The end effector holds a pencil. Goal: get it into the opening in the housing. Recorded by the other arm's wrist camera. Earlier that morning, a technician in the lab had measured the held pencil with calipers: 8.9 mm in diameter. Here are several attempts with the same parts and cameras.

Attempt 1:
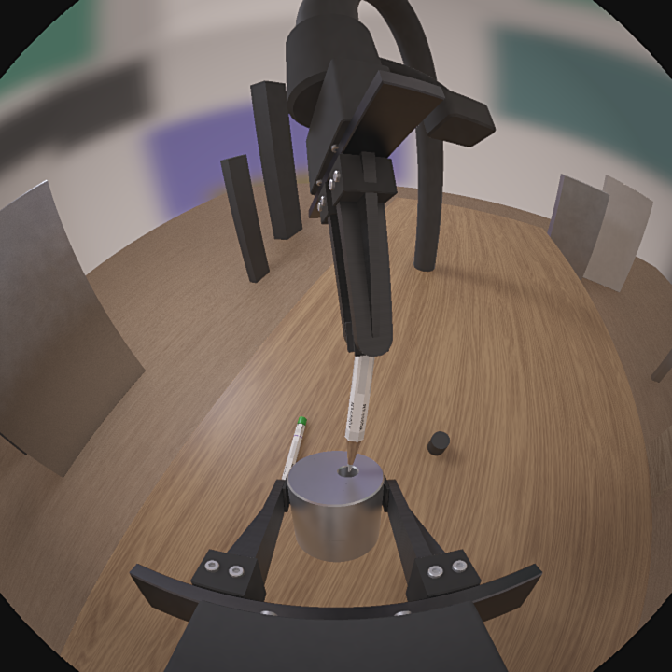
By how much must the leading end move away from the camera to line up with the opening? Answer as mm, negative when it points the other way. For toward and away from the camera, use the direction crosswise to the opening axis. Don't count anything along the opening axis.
+1.9

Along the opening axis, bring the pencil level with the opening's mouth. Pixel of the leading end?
[349, 473]

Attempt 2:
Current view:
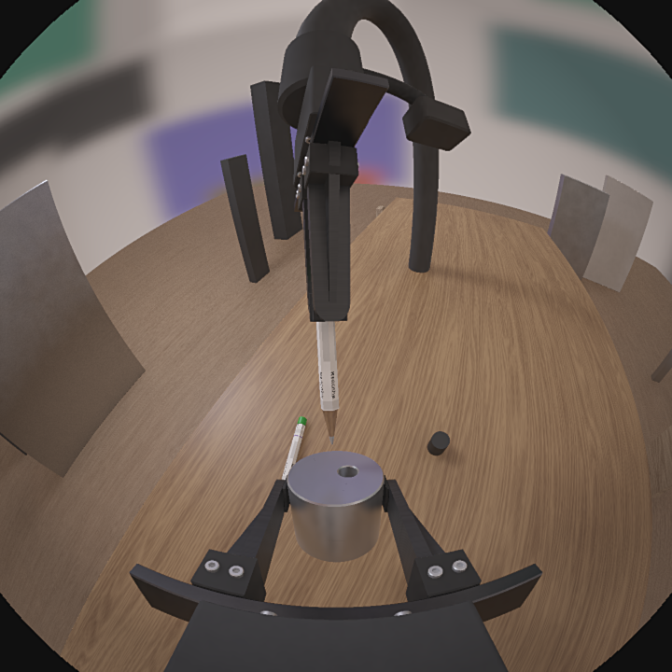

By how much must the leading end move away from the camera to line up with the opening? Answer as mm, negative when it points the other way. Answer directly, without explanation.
-3.9

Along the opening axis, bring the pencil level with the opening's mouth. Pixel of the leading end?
[332, 467]

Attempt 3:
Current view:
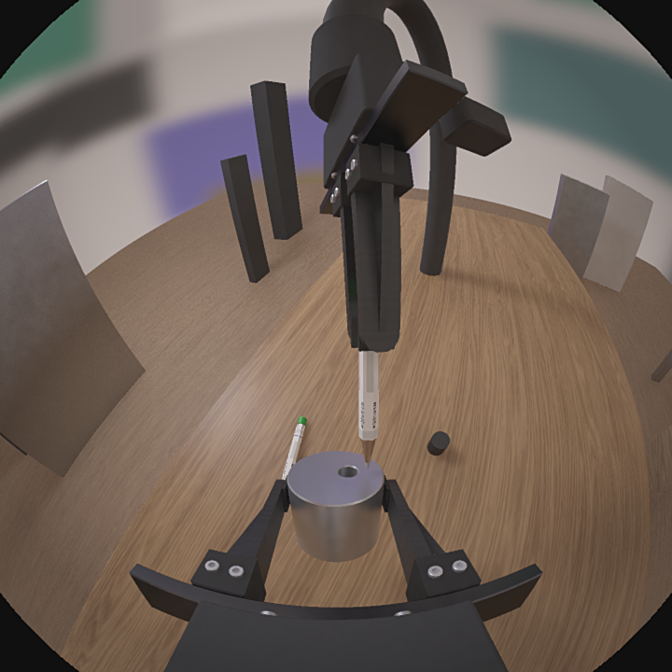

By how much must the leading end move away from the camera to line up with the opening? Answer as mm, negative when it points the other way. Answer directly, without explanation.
+2.0

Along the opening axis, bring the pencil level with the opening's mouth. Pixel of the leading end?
[367, 473]

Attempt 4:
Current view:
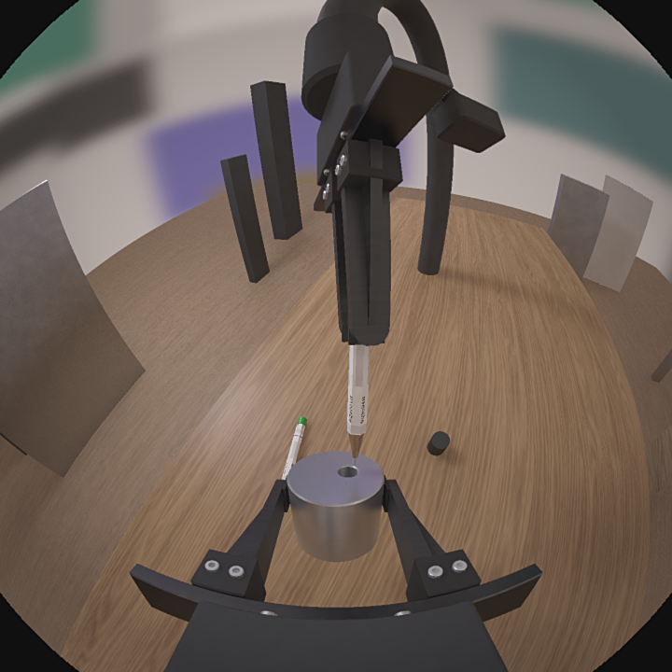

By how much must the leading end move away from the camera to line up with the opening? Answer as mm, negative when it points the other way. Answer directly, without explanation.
+1.7

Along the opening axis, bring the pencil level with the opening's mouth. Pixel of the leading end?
[354, 473]

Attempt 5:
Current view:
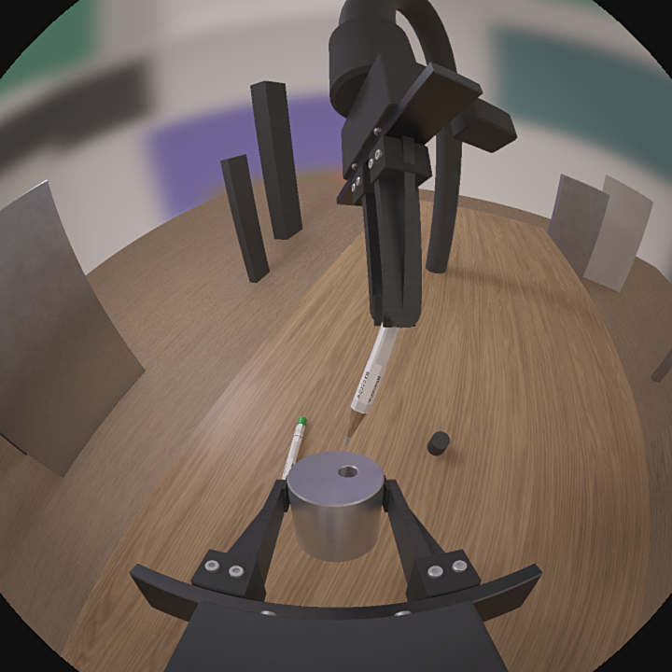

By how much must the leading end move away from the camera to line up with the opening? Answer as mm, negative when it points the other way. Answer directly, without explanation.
+0.4

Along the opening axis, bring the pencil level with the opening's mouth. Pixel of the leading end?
[345, 471]

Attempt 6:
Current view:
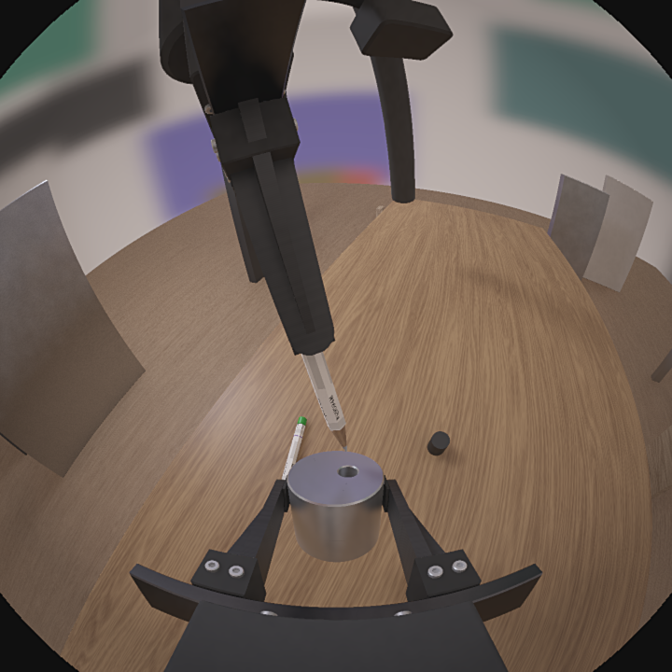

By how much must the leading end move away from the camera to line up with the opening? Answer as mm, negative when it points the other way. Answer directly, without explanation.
-2.2

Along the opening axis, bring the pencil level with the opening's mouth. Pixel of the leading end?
[346, 468]
